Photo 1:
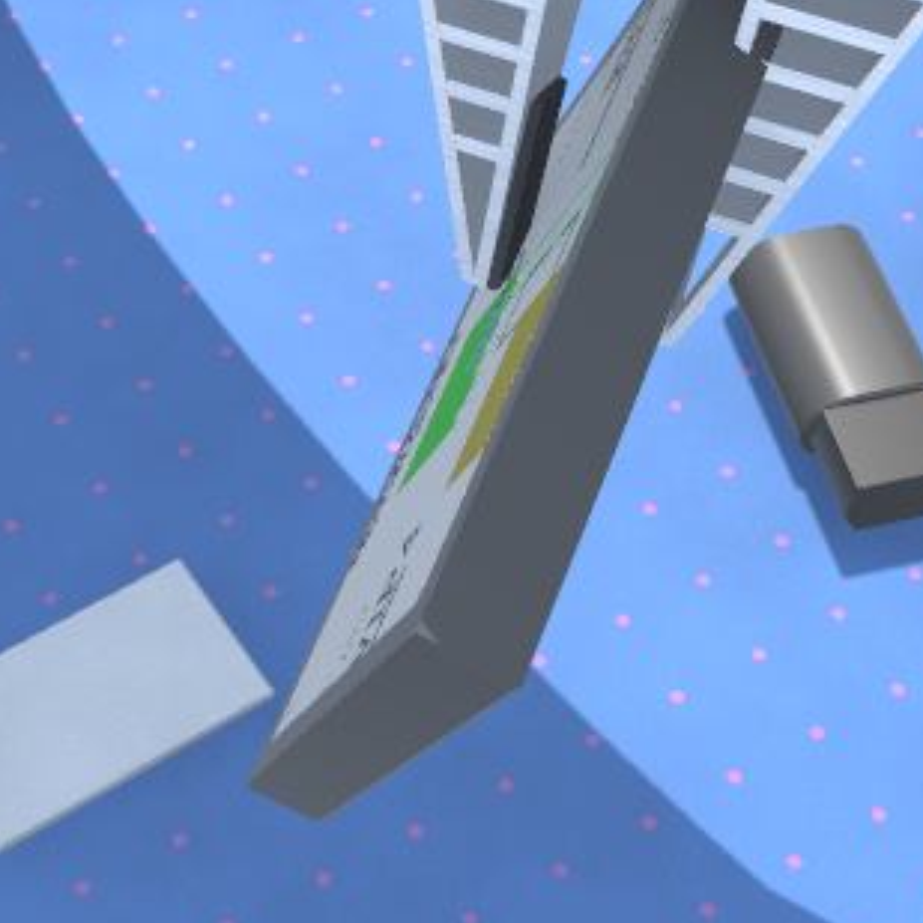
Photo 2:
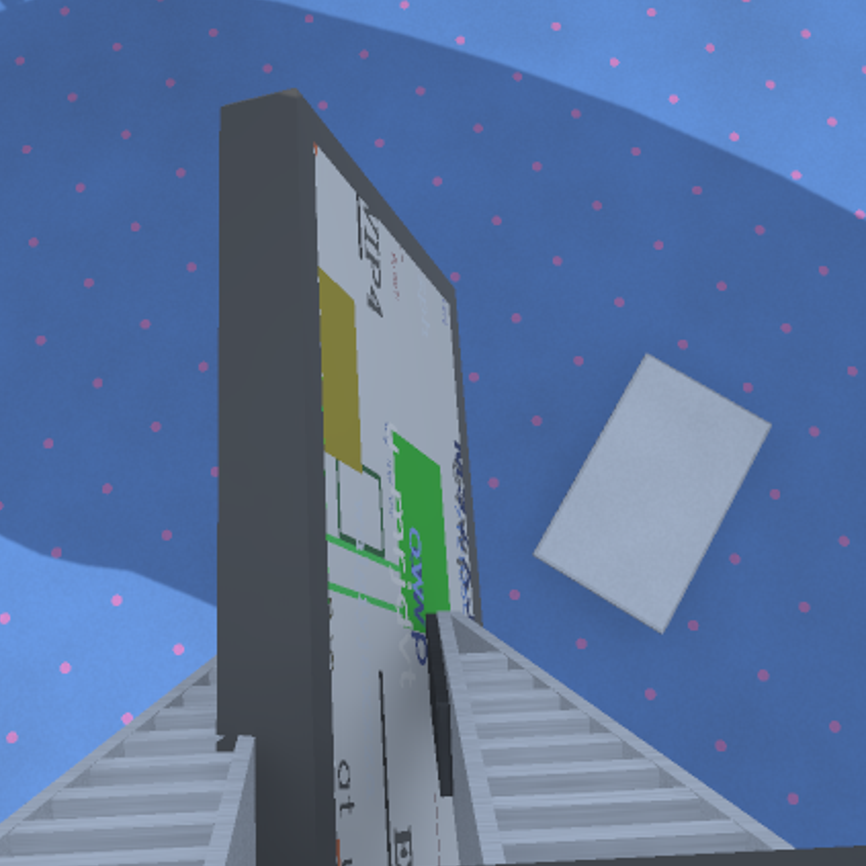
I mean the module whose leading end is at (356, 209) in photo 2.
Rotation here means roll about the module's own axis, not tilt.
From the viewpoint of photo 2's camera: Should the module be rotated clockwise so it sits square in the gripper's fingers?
Yes
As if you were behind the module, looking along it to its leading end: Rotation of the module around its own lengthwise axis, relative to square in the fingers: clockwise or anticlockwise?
Anticlockwise
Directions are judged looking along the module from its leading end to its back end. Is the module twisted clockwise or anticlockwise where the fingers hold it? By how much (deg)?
19 degrees clockwise
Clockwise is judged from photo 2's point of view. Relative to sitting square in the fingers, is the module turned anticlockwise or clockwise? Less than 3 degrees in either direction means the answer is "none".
Anticlockwise
